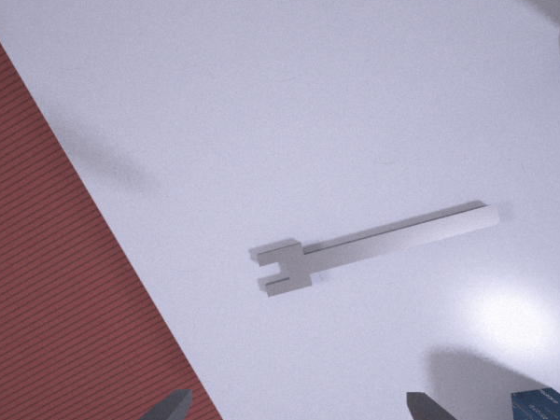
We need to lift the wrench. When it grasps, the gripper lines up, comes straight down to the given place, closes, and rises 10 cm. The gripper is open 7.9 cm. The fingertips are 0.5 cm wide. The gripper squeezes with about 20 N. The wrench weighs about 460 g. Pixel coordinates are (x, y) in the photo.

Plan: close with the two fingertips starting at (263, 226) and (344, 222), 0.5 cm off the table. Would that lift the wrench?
No
